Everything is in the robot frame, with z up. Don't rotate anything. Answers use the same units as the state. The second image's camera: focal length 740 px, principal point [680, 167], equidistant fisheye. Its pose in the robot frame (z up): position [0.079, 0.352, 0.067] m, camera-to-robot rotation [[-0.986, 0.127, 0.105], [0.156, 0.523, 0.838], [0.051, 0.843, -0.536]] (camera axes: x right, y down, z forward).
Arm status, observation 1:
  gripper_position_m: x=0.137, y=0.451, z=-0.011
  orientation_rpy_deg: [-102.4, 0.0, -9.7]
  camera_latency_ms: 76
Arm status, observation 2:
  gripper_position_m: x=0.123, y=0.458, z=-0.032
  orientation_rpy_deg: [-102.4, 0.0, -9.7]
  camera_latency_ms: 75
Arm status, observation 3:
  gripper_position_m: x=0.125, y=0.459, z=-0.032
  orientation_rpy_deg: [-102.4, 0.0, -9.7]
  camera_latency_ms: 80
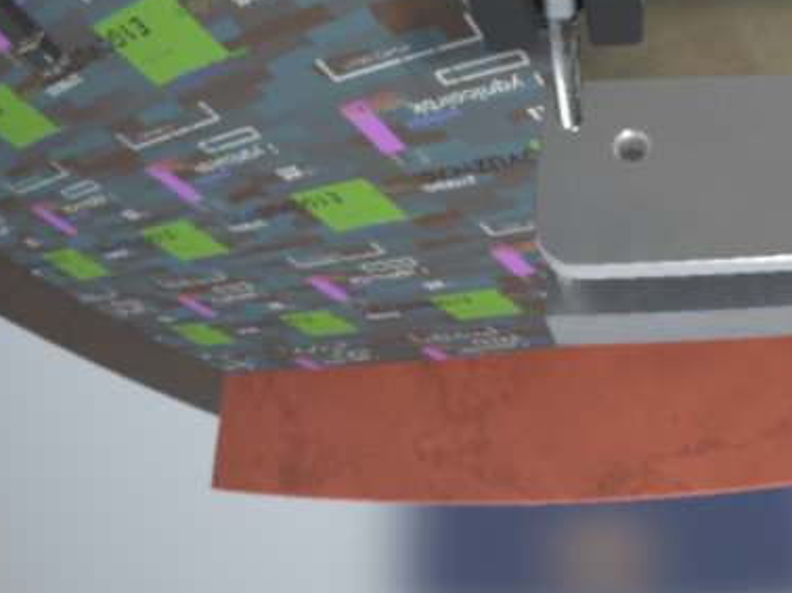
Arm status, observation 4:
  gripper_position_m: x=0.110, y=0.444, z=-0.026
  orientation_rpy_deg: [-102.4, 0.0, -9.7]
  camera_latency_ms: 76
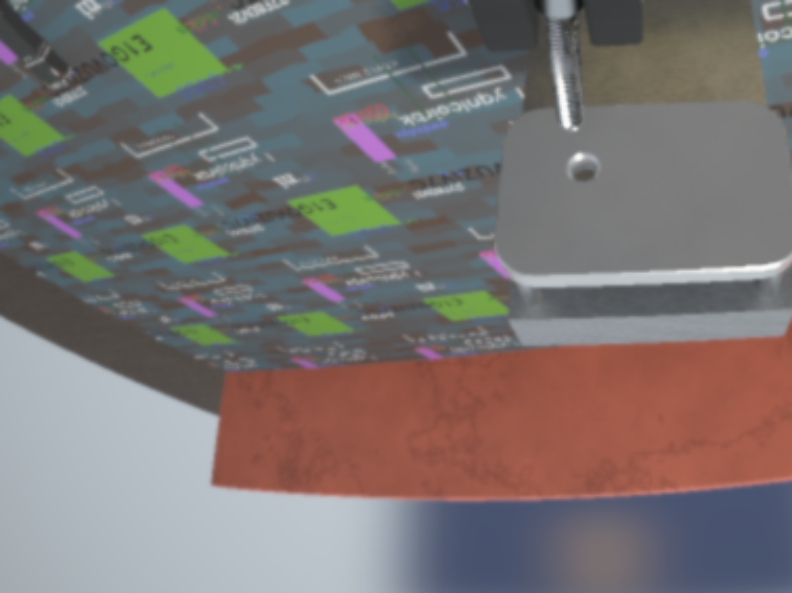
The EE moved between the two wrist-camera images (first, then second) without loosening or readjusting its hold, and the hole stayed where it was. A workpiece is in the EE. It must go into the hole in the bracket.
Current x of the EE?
0.110
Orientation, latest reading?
[-102.4, 0.0, -9.7]
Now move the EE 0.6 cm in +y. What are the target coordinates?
x=0.110, y=0.450, z=-0.026
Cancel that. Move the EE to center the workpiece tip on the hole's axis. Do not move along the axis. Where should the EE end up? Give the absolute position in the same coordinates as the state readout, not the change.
x=0.111, y=0.444, z=-0.033
